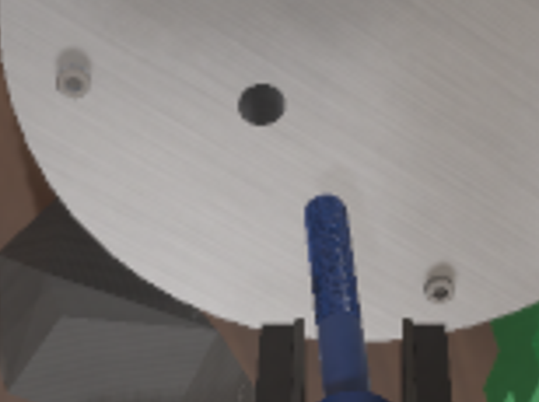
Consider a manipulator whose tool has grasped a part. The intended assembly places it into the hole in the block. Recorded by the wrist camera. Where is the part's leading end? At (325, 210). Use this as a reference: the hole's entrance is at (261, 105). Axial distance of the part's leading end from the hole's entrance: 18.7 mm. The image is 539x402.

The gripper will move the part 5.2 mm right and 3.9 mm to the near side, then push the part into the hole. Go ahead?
Not yet. That move goes the wrong way. Swing the part's back end 2° right and 4° to the near side, pivoting on its tip. Move the part 5.2 mm left and 3.9 mm to the near side. Then slide it straight in.

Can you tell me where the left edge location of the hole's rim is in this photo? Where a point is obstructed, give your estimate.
(237, 109)

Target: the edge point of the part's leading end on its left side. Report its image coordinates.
(304, 213)

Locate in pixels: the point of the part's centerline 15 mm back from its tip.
(335, 297)

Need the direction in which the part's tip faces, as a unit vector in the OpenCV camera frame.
[-0.09, -0.68, 0.73]

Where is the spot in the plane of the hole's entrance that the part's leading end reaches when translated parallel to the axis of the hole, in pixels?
(308, 125)
